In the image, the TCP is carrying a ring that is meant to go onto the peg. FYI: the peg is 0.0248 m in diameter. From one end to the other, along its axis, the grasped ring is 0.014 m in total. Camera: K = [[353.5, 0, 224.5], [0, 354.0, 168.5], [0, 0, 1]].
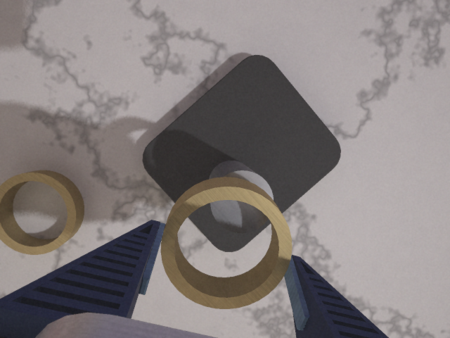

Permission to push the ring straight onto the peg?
Not yet. Tilt the ring's back end 6.7° up in the image, pivoting on its leading end. Move the ring 0.007 m right and 0.011 m up in the image. Then slide it straight on.
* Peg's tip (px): (242, 202)
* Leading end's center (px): (224, 234)
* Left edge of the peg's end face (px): (210, 202)
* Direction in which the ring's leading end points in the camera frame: [-0.05, -0.21, 0.98]
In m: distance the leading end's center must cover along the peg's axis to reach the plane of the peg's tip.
Hard to tell when looking along the axis: roughly 0.000 to 0.012 m. A look from the side would help.
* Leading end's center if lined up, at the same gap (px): (243, 205)
